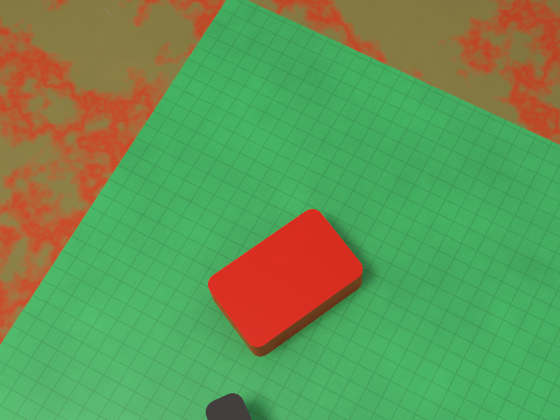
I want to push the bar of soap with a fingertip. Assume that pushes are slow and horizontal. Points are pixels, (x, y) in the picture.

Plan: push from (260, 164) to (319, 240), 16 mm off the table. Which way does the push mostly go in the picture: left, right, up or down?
down

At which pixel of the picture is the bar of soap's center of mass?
(286, 282)

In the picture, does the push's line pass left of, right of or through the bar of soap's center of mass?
Right of it

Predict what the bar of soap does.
It slides, and turns clockwise by about 25° (seen from above).
